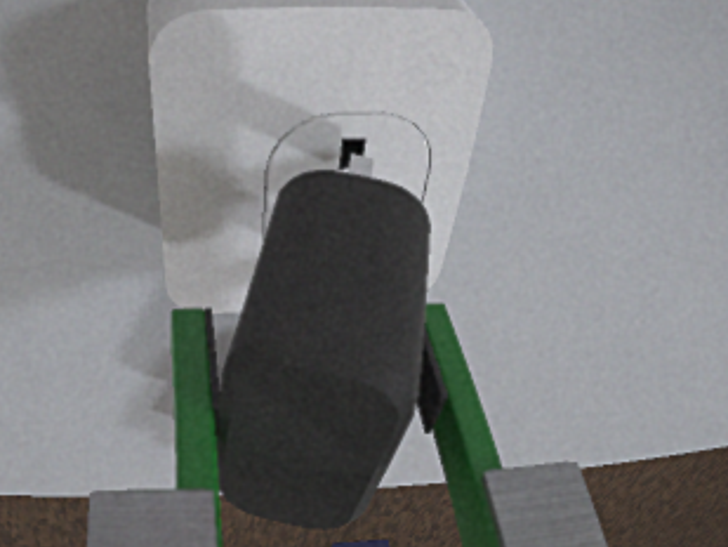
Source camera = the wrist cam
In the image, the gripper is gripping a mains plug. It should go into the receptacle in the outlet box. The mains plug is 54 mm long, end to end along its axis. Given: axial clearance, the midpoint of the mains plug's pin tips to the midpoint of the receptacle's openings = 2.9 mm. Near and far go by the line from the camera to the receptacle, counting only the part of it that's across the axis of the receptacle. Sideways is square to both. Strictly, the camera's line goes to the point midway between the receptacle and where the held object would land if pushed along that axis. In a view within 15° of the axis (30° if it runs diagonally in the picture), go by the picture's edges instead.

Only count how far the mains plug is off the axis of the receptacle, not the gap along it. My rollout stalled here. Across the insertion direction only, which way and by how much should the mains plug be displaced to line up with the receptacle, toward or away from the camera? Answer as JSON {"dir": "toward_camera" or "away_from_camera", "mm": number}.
{"dir": "toward_camera", "mm": 1.2}
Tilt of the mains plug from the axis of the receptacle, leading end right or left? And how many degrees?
right, 18°
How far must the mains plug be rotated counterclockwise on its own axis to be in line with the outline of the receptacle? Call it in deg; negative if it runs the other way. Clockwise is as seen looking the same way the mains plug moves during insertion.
3
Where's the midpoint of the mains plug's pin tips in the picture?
[350, 215]
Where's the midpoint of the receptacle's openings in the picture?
[346, 201]
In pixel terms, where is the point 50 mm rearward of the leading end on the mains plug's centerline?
[304, 438]
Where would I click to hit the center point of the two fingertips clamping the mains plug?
[310, 324]
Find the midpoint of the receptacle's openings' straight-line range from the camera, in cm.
13.9 cm
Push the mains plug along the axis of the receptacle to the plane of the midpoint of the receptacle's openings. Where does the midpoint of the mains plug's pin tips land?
[347, 205]
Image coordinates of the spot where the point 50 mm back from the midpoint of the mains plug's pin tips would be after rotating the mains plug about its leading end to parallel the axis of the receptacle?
[417, 441]
